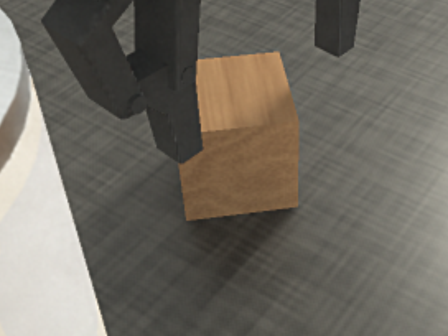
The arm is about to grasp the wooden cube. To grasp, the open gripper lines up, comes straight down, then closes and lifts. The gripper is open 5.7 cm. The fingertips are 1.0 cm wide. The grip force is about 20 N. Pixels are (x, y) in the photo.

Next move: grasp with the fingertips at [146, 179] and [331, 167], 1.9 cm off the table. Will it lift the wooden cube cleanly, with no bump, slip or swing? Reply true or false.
true
